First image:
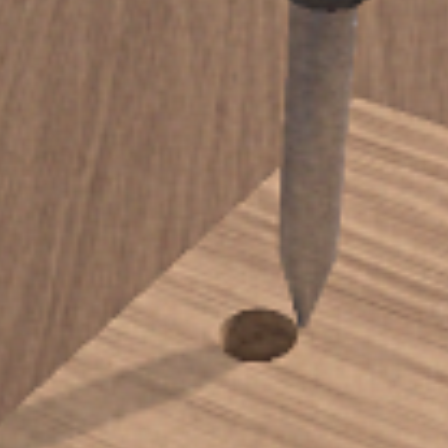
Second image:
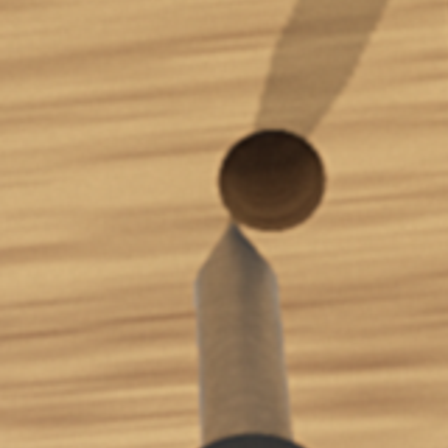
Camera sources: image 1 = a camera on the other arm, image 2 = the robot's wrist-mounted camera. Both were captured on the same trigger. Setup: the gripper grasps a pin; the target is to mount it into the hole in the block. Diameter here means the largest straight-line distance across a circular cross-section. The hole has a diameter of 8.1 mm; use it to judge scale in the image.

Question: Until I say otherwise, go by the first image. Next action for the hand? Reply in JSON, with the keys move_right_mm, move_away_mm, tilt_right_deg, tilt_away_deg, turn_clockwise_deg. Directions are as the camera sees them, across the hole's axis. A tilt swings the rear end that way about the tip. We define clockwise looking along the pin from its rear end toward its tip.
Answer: {"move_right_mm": -4.6, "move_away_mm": -0.8, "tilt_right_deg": -6, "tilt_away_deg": -6, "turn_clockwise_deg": 0}
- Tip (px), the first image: (302, 325)
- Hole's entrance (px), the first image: (257, 335)
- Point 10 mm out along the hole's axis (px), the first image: (251, 257)
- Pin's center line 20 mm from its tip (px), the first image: (314, 148)
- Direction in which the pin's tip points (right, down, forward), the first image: [-0.11, 0.77, 0.63]
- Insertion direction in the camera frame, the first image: [-0.02, 0.69, 0.72]
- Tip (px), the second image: (232, 228)
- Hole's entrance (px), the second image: (272, 180)
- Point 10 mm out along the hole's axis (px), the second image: (279, 224)
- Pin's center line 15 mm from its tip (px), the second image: (239, 329)
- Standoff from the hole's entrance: 0 mm
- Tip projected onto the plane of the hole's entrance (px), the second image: (232, 227)
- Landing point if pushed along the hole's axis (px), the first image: (303, 326)
